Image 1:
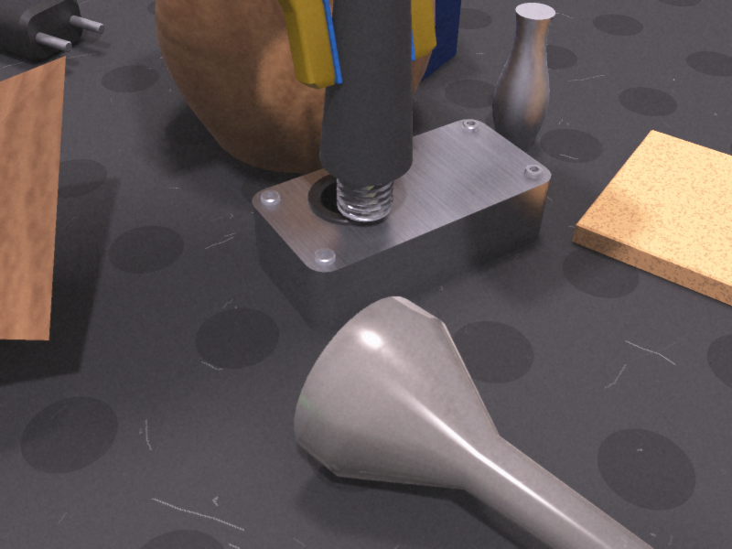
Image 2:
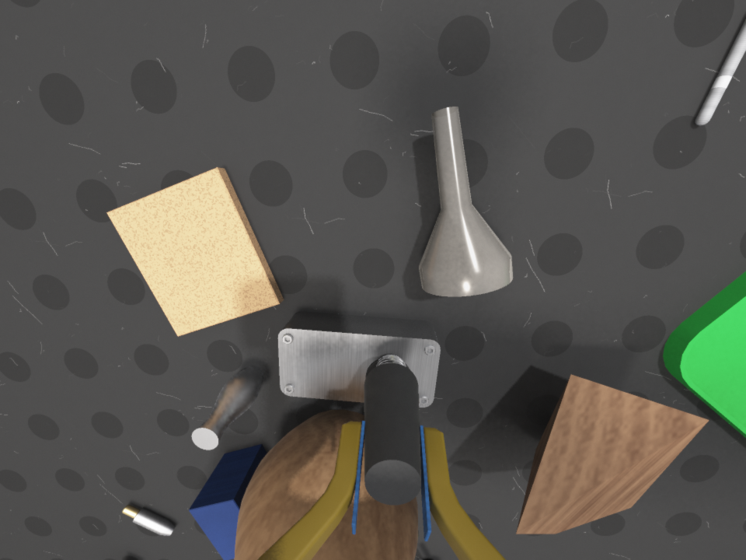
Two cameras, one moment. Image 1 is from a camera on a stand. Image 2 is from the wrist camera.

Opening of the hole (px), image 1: [350, 194]
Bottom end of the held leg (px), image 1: [364, 204]
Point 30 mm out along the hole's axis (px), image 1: [350, 102]
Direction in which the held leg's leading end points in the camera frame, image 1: [-0.04, 0.71, 0.70]
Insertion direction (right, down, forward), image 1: [-0.02, 0.74, 0.68]
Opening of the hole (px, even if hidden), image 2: [388, 379]
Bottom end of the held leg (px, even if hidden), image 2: [390, 367]
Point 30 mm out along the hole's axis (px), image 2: [388, 421]
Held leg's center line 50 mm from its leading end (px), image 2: [392, 445]
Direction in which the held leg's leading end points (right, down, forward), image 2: [0.05, -0.24, 0.97]
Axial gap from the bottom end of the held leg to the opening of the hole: 2 mm
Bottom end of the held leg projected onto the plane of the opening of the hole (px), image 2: [390, 365]
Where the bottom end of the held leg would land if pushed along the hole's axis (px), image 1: [364, 209]
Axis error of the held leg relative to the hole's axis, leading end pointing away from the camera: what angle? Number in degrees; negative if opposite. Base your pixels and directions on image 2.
2
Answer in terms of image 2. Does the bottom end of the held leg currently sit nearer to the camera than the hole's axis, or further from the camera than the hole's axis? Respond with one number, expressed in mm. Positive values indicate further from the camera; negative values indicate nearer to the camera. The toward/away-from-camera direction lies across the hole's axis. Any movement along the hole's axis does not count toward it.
-8
